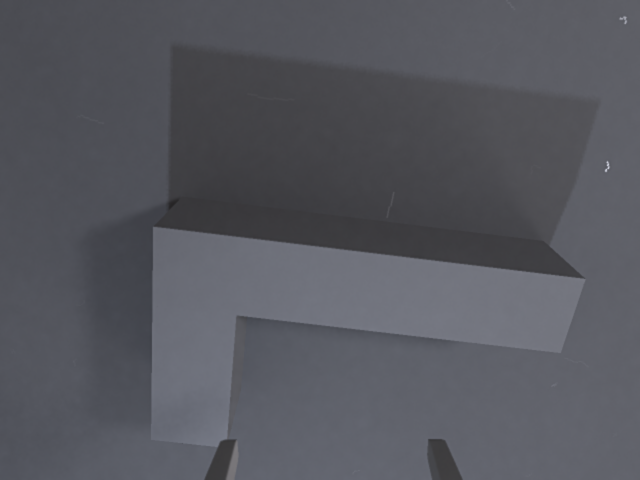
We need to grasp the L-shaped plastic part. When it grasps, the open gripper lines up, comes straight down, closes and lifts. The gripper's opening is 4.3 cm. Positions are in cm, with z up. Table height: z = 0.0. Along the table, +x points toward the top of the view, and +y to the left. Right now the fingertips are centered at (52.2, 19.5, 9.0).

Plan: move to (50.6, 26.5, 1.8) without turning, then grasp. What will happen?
A finger hits the L-shaped plastic part on the way in.

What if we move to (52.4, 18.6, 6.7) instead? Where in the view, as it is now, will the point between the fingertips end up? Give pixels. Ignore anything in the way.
(369, 377)

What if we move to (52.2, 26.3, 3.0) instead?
(130, 315)
